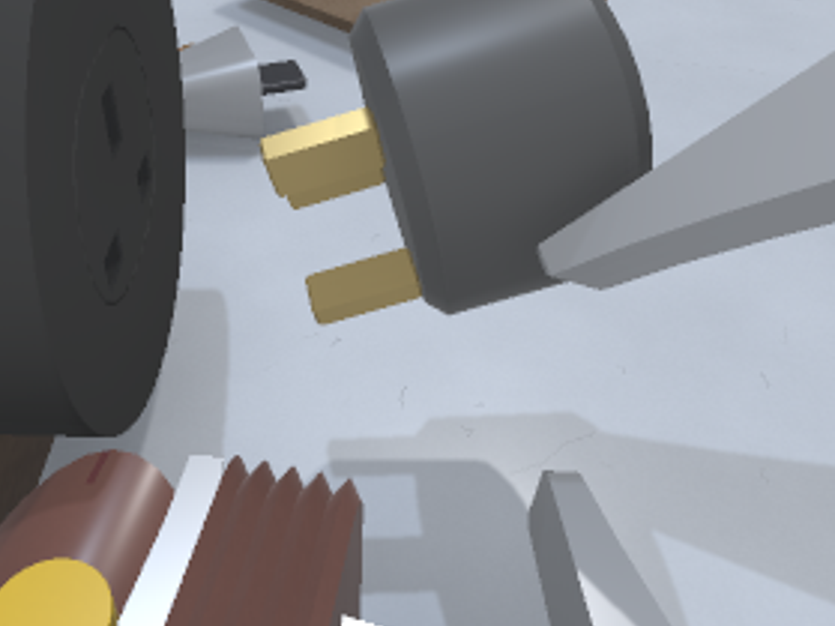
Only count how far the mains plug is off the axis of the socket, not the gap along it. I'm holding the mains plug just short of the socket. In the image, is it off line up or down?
down
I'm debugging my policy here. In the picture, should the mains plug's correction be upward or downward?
Upward
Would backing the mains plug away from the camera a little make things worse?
No
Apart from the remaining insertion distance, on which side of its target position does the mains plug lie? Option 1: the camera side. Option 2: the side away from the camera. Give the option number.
1
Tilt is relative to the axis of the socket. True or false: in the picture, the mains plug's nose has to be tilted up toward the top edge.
True
